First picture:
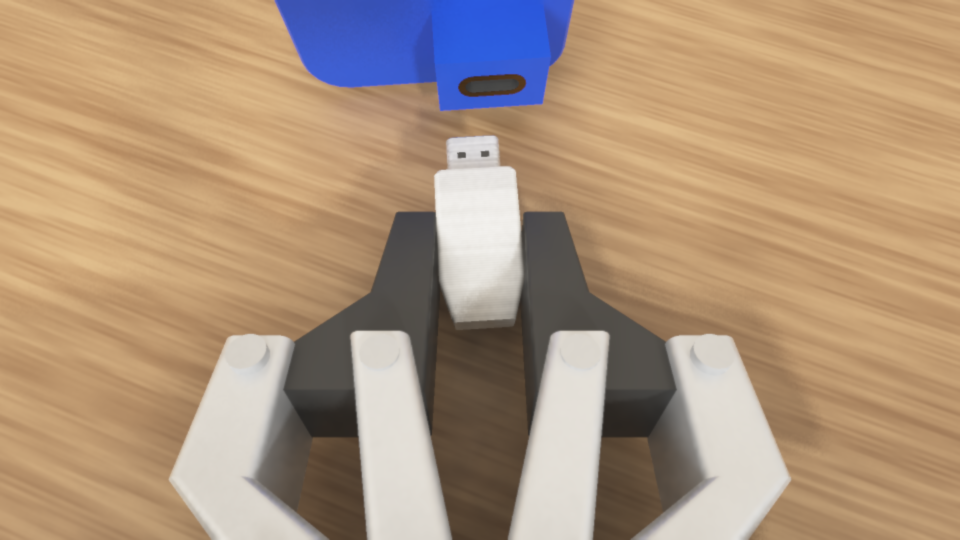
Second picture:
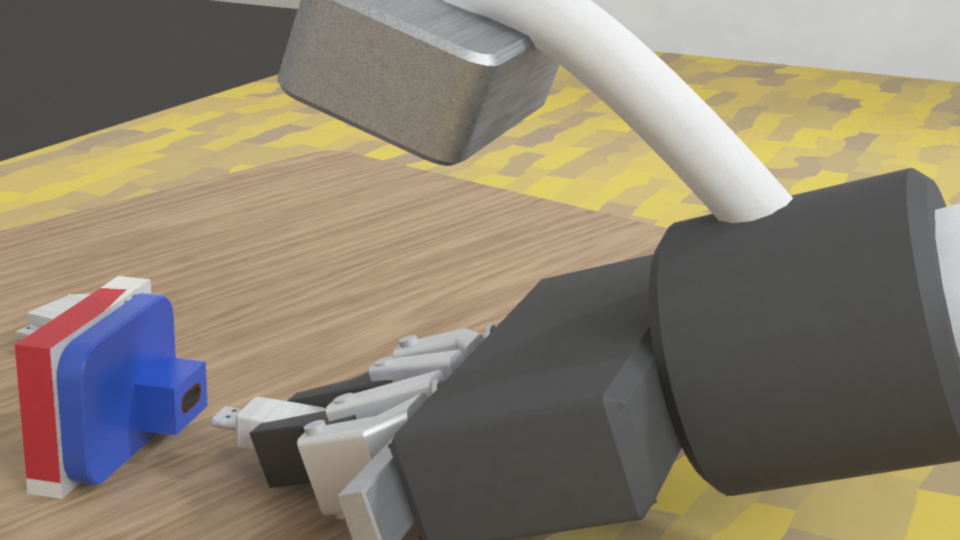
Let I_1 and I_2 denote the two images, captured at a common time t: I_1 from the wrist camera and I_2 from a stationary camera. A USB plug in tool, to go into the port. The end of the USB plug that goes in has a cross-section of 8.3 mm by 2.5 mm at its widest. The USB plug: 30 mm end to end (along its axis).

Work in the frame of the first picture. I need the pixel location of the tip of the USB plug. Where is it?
(472, 139)

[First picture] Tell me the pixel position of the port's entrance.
(492, 85)

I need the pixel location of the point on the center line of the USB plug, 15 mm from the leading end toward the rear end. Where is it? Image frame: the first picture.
(478, 227)

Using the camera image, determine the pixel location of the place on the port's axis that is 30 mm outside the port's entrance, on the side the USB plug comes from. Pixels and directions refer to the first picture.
(510, 260)

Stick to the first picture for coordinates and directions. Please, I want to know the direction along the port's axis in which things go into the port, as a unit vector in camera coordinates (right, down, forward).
[-0.08, -0.94, 0.32]

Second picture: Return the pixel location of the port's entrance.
(191, 397)

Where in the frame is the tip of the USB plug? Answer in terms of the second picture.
(218, 416)

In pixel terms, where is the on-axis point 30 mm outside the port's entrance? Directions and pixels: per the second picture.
(310, 412)

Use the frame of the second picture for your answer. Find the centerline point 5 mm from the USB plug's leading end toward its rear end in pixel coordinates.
(237, 419)

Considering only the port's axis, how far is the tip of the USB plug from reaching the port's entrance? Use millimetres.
8.4 mm

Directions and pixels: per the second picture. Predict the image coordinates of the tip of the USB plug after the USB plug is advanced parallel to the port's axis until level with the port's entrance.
(184, 411)

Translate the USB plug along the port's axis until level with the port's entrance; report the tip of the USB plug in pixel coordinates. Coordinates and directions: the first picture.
(468, 94)

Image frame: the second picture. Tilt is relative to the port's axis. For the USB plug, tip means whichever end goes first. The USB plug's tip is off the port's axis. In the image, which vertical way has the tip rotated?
Up

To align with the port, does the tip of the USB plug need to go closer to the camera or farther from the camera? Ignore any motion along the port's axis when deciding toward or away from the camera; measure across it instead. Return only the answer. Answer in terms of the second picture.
farther

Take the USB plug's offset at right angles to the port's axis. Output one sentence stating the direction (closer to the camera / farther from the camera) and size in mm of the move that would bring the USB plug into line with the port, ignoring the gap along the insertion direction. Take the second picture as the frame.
Move it 2.6 mm farther from the camera.

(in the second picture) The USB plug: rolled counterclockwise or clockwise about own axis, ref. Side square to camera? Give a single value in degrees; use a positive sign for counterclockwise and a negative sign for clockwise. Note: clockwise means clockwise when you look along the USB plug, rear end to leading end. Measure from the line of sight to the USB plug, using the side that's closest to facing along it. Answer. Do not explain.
27
